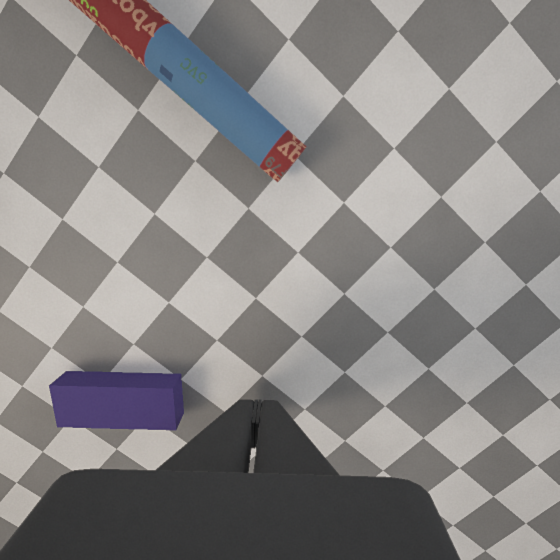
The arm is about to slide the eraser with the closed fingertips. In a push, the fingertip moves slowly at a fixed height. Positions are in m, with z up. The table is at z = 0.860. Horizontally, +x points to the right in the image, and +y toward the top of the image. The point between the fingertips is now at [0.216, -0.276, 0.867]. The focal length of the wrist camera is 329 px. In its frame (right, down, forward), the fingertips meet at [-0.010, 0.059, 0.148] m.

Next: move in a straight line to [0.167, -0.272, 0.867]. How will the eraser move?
It slides along with almost no turn.

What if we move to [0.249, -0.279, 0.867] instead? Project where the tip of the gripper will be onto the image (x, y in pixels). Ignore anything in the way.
[331, 419]
